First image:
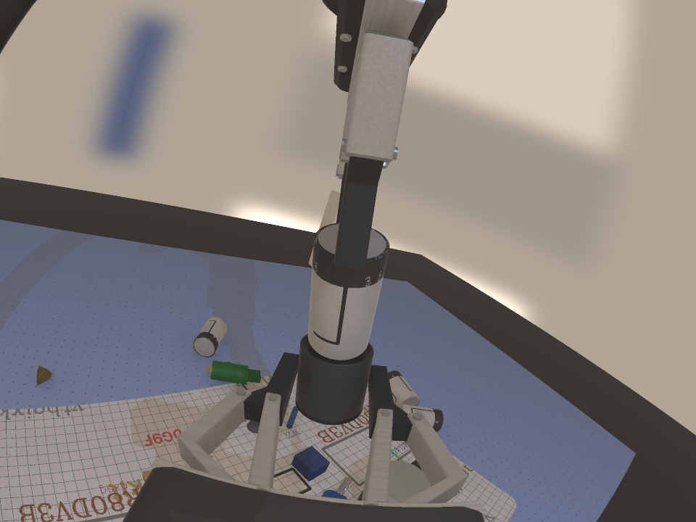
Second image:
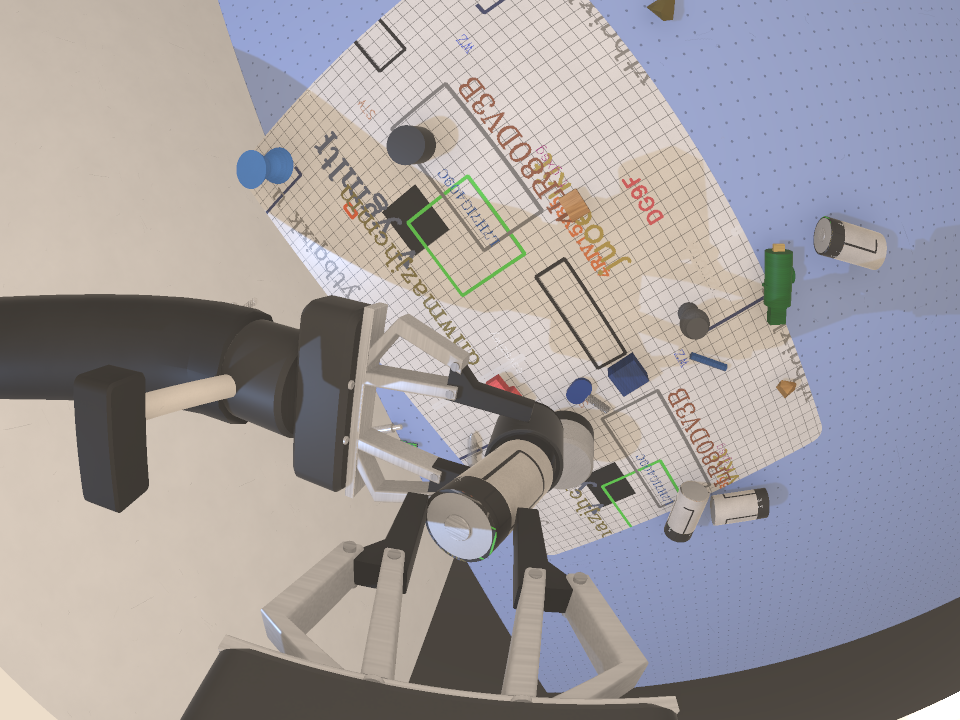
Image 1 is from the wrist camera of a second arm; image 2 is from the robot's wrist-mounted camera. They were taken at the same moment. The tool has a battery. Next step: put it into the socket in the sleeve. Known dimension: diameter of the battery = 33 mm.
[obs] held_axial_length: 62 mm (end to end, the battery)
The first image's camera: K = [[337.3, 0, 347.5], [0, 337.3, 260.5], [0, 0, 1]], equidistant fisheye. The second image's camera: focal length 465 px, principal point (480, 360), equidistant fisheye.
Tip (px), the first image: (338, 337)
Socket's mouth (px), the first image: (337, 345)
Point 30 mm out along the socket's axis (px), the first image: (344, 295)
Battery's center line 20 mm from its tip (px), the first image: (342, 310)
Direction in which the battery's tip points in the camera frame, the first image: [-0.12, 0.83, 0.55]
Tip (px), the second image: (522, 470)
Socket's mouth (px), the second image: (523, 465)
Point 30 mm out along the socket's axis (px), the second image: (517, 496)
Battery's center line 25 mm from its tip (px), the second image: (499, 490)
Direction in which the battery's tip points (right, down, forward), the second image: [0.48, -0.17, 0.86]
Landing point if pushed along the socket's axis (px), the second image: (523, 465)
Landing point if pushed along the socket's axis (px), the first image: (337, 345)
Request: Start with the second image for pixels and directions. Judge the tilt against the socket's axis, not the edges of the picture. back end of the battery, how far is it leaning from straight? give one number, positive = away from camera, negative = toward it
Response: -2°
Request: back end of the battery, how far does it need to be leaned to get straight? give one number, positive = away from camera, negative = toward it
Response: +2°
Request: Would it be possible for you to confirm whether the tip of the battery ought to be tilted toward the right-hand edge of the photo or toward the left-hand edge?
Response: It ought to be tilted toward the left-hand edge.
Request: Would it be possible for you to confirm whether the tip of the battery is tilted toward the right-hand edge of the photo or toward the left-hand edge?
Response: It is tilted toward the right-hand edge.
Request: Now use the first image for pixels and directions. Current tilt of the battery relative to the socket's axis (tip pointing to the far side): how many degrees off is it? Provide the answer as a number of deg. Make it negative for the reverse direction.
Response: 20
